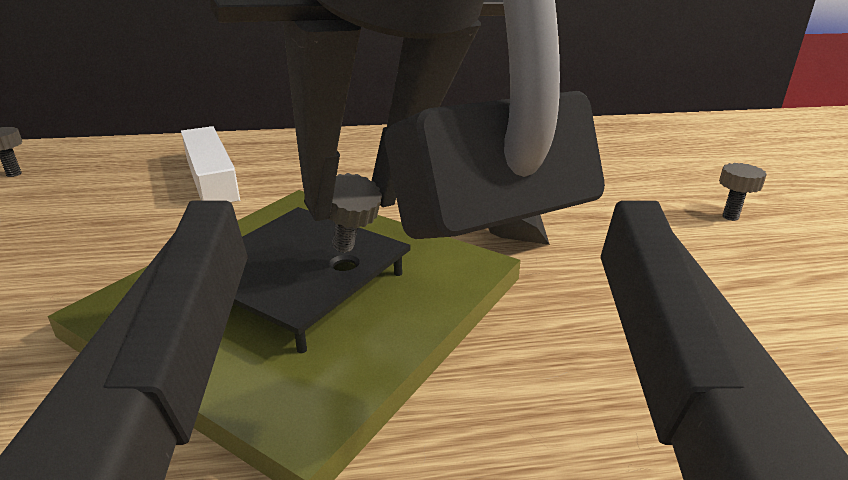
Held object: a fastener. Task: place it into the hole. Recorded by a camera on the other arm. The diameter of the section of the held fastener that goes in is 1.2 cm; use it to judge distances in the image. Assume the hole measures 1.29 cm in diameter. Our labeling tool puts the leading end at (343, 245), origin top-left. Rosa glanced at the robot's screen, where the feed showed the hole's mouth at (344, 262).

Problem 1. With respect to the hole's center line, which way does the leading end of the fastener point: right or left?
Left
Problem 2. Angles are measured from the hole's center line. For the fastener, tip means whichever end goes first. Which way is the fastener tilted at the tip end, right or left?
Left
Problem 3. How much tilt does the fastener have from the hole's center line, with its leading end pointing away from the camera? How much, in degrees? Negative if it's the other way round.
17
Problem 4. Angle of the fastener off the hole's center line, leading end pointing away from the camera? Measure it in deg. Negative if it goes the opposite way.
17
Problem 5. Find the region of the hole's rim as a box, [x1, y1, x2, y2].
[332, 256, 356, 268]
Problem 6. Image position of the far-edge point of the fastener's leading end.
(343, 237)
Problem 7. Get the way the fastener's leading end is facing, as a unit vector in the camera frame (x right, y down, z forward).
[-0.23, 0.69, 0.69]
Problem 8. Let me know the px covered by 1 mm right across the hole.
1.8
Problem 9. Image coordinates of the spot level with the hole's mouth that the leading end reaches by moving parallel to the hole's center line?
(344, 262)
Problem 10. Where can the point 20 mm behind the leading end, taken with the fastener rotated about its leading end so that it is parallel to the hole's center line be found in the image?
(340, 212)
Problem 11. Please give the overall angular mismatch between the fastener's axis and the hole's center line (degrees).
20
